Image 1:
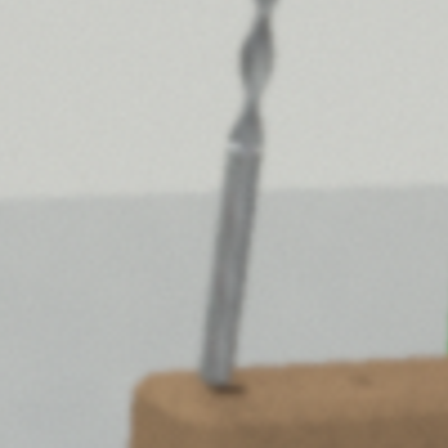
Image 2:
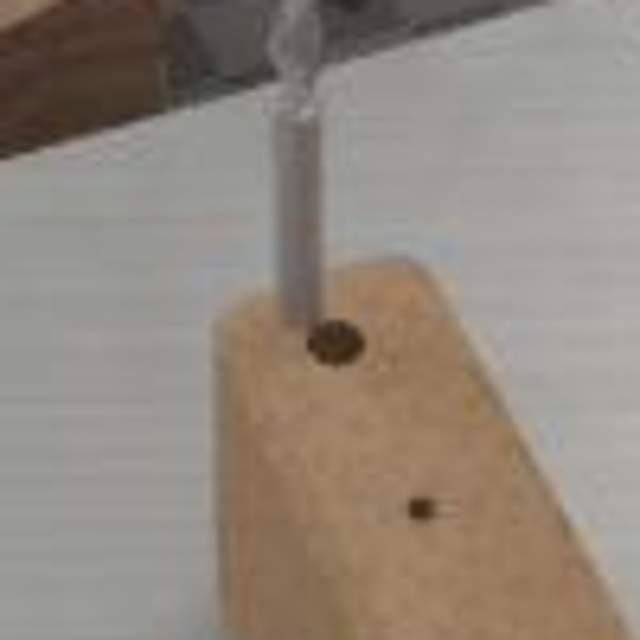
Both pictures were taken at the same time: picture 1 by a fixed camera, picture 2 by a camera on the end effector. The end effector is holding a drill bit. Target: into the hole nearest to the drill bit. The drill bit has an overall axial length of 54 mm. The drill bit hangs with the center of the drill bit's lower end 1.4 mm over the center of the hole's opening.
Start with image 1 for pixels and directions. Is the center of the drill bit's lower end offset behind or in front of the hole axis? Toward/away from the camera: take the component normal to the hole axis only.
In front
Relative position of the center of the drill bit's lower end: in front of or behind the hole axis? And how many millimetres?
2.7 mm in front
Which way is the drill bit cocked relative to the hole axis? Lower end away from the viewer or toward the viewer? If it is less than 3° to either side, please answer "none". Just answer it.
none
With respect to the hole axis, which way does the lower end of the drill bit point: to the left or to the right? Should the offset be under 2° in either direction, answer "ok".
Left
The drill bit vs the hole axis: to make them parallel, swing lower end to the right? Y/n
Yes
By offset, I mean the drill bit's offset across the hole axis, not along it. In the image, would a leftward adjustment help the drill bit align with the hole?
No
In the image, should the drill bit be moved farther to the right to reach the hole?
Yes
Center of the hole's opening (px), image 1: [228, 389]
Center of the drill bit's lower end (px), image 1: [214, 381]
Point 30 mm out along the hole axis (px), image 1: [248, 92]
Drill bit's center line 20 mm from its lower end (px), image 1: [240, 186]
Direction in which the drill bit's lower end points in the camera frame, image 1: [-0.16, 0.95, 0.26]
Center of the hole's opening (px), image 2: [335, 343]
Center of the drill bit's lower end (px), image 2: [299, 312]
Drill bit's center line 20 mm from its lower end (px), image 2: [296, 137]
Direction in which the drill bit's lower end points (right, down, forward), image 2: [0.02, 0.64, 0.77]
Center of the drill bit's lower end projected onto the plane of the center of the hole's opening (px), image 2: [298, 324]
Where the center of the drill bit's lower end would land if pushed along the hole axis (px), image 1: [213, 395]
